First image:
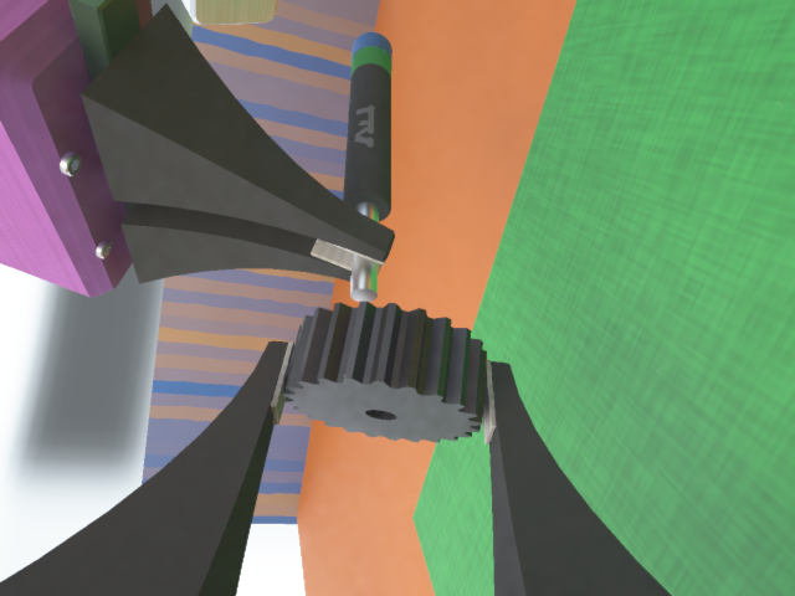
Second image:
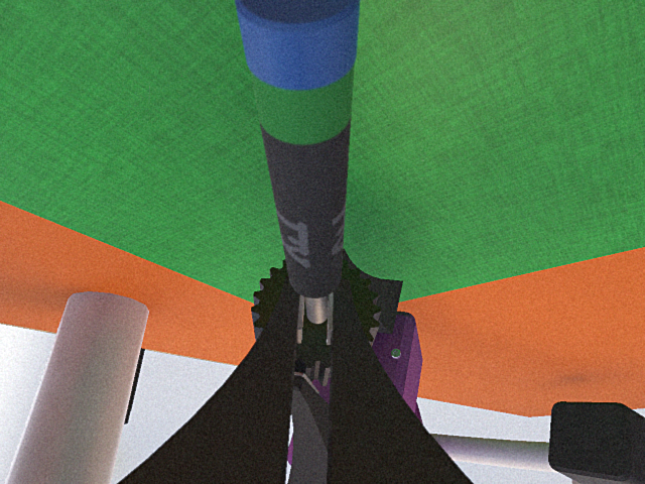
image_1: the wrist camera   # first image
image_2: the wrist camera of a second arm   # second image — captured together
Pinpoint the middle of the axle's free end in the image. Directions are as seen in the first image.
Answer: (363, 295)

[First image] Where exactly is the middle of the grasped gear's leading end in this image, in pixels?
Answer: (392, 346)

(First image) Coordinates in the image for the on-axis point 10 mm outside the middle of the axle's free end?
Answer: (362, 330)

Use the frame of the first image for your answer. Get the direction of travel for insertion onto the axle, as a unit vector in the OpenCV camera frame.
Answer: [0.00, -0.86, 0.51]

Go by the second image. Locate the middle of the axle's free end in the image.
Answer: (317, 313)

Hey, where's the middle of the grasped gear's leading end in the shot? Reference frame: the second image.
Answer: (316, 305)

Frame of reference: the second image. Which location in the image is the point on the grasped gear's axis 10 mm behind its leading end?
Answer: (315, 318)

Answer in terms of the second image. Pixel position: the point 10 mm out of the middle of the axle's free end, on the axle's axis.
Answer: (318, 323)

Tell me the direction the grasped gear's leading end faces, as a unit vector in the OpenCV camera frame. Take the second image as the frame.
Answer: [0.06, -0.61, -0.79]

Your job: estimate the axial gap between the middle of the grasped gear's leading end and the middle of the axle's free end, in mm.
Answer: 13

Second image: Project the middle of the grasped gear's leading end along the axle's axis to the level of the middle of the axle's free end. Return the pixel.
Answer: (315, 290)

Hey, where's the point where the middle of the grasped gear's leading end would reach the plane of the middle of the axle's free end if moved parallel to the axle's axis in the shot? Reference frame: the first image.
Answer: (392, 301)

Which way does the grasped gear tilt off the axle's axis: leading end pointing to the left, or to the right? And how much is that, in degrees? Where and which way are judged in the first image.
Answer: 8 deg right

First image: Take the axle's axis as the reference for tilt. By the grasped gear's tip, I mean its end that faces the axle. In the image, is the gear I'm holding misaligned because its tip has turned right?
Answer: Yes

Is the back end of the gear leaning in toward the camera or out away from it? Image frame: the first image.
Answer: away

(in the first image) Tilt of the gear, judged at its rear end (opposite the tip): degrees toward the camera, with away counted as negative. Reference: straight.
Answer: -2°

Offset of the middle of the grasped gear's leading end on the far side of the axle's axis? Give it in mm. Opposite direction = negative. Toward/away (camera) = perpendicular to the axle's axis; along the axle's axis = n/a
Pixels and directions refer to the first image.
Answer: 3

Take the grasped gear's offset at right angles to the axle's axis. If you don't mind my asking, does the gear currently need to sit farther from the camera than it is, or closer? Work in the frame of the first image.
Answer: closer
